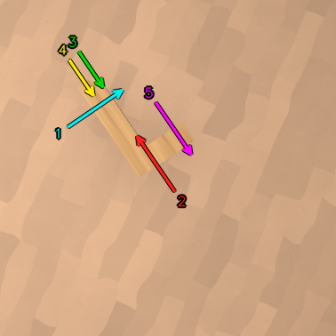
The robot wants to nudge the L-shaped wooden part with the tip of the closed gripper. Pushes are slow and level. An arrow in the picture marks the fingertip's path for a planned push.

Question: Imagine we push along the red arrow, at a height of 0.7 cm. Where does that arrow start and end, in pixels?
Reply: From (174, 190) to (137, 136)

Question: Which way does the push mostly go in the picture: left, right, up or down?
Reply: up

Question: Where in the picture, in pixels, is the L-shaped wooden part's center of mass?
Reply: (134, 132)

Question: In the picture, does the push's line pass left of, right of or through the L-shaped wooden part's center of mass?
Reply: Through it

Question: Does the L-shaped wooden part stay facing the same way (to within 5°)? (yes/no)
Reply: yes
